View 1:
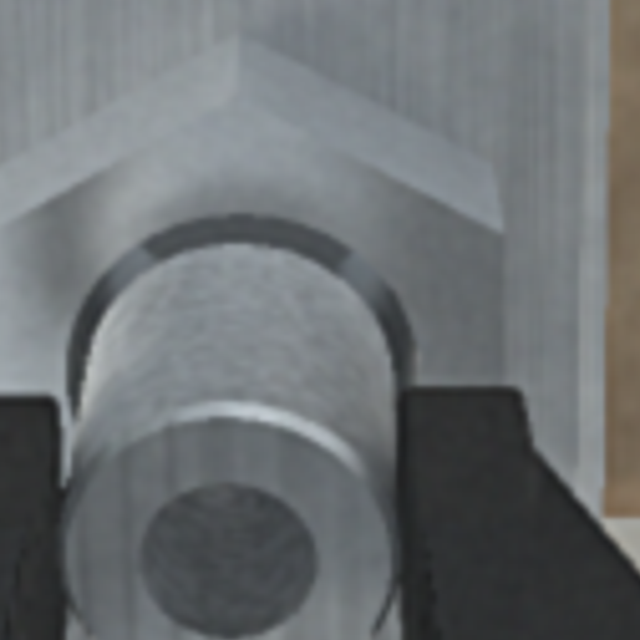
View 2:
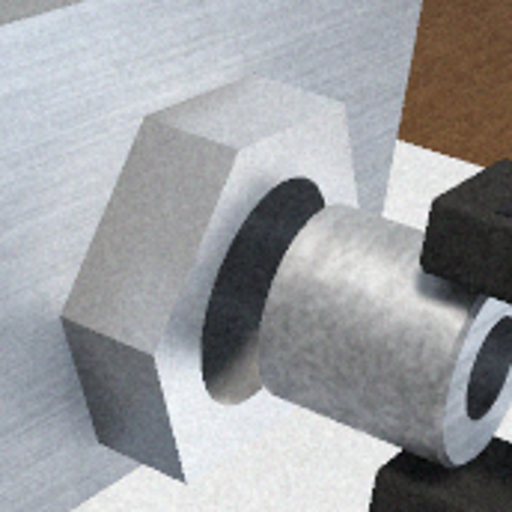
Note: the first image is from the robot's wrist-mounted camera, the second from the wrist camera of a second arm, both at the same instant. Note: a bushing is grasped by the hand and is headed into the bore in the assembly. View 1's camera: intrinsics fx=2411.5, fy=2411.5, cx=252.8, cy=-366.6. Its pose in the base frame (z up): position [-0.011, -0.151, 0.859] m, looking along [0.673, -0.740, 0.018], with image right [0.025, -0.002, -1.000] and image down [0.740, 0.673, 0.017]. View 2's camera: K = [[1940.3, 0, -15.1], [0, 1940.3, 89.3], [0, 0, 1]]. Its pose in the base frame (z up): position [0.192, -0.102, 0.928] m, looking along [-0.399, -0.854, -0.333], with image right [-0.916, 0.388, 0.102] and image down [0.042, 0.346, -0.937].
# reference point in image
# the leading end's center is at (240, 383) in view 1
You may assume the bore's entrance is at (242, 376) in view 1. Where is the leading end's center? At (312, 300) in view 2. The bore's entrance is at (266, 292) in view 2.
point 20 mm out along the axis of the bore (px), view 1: (234, 600)
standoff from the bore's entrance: 3.3 mm
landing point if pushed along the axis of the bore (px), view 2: (276, 286)
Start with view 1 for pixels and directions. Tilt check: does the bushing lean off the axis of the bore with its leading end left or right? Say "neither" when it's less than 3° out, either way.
neither
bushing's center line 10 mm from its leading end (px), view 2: (424, 342)
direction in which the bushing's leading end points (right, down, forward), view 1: [0.03, -0.24, 0.97]
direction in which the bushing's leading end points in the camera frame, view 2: [-0.78, -0.27, 0.57]
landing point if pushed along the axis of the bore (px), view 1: (241, 351)
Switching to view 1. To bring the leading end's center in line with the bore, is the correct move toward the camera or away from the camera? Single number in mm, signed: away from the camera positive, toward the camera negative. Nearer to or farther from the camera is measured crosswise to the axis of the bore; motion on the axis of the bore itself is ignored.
1.6
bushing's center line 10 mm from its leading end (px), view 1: (232, 492)
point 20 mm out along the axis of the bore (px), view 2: (495, 382)
